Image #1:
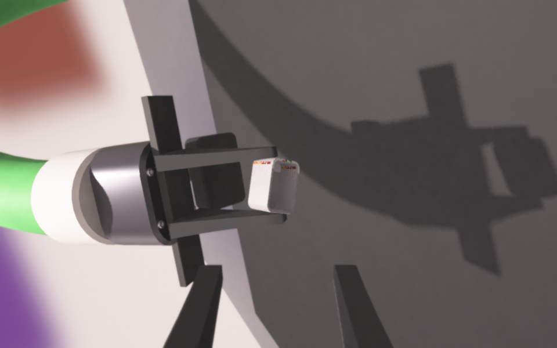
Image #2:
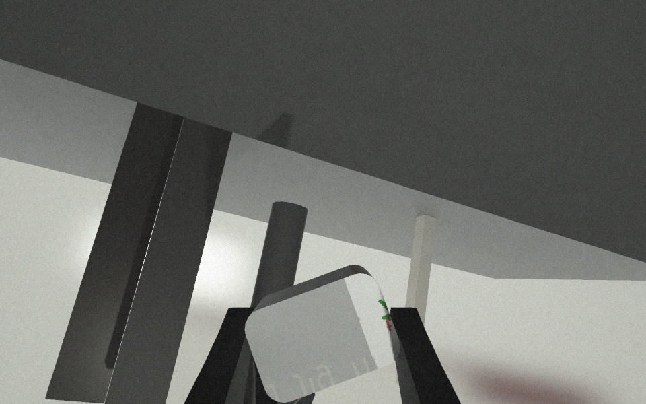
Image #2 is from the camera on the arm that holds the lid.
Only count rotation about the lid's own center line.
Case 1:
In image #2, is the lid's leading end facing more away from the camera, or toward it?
Away

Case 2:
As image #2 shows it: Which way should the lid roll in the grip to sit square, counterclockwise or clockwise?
Clockwise

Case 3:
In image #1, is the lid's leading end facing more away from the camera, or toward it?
Toward

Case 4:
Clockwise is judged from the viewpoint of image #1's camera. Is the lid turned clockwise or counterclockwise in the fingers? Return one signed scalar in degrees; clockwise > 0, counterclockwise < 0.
20

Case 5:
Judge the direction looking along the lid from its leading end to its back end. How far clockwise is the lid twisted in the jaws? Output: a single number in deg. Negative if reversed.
20

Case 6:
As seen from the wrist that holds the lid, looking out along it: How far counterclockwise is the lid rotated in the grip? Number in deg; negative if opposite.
20
